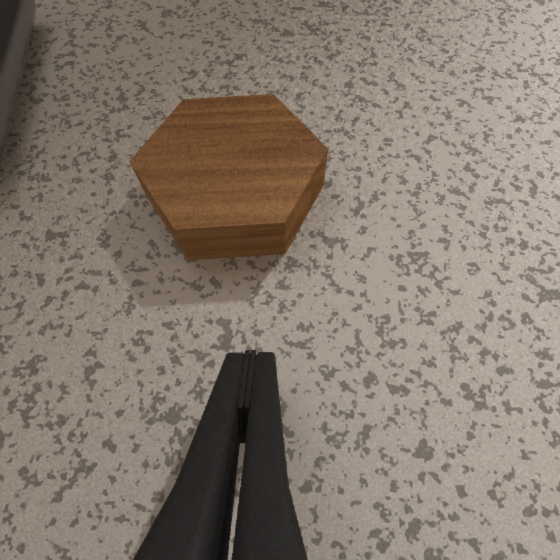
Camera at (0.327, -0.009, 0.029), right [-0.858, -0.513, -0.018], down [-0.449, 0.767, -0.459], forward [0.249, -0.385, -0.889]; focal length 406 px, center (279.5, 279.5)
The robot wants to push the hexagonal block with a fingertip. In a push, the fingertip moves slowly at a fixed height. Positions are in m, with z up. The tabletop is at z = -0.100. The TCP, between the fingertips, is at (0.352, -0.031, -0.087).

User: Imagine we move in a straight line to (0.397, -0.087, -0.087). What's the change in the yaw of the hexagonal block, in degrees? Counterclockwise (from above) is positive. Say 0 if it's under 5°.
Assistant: 0

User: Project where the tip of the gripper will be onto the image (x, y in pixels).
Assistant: (230, 177)

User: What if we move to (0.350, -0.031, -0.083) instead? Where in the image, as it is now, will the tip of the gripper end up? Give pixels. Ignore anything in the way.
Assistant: (256, 366)

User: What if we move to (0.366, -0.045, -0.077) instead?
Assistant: (234, 294)

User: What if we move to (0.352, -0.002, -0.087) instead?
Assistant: (189, 463)
